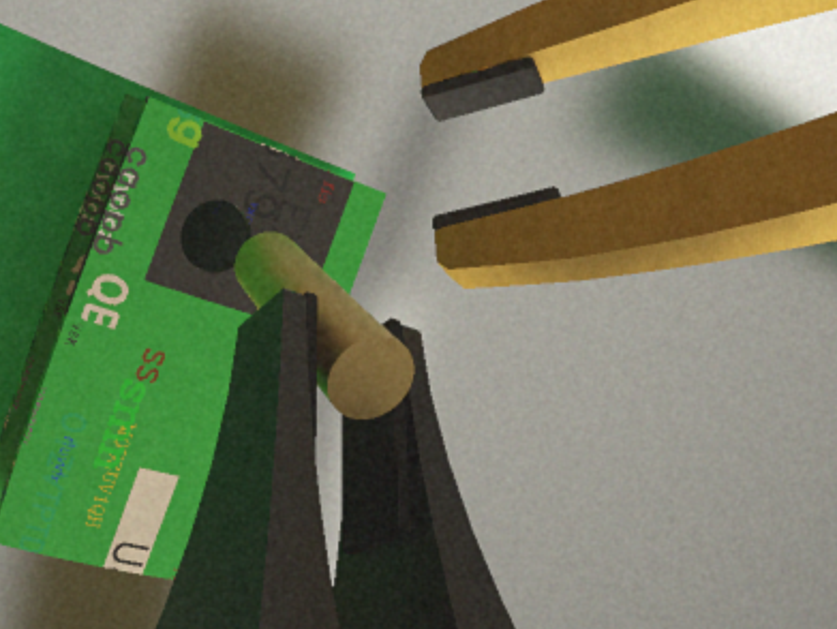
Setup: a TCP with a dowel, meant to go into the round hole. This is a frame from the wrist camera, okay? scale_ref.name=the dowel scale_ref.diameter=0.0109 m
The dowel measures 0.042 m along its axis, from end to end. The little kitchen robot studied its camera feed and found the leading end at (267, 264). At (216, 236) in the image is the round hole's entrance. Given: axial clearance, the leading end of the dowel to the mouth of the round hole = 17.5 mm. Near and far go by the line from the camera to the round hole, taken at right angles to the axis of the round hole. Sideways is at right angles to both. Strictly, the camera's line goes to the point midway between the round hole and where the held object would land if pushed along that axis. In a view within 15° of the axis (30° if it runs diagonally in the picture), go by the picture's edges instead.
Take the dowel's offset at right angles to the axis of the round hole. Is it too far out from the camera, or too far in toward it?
Too far out from the camera, 3.1 mm.
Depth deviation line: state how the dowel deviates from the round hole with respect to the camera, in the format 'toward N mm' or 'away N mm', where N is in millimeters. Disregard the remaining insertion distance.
away 3.1 mm
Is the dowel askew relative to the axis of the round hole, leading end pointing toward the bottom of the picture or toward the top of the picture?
up
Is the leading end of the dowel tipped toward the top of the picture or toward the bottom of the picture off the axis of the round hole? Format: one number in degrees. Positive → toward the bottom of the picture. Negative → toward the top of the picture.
-9
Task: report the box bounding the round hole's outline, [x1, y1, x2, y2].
[180, 199, 251, 272]
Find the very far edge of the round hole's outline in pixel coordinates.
(246, 253)
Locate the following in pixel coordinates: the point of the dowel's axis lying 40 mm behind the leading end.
(365, 372)
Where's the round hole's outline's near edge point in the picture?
(185, 219)
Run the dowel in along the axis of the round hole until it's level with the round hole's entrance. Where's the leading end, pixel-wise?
(231, 244)
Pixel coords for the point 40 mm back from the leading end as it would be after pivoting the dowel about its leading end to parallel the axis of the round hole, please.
(394, 331)
